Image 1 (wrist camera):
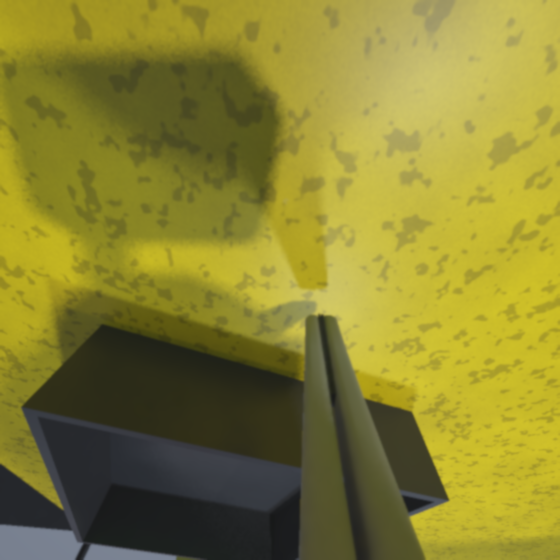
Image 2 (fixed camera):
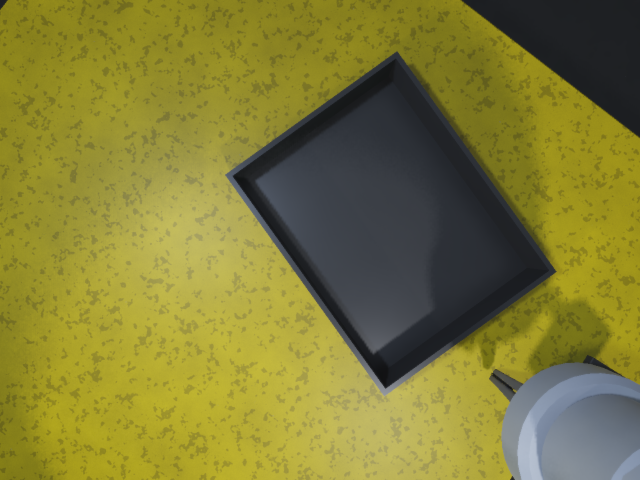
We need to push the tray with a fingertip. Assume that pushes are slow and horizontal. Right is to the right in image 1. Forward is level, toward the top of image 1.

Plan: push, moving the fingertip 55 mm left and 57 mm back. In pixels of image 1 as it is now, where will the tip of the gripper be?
(194, 405)

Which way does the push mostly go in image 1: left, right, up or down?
left

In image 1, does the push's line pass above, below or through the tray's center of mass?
Above it

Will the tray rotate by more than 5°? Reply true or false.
true

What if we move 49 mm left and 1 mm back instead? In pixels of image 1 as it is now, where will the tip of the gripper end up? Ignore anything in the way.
(180, 317)
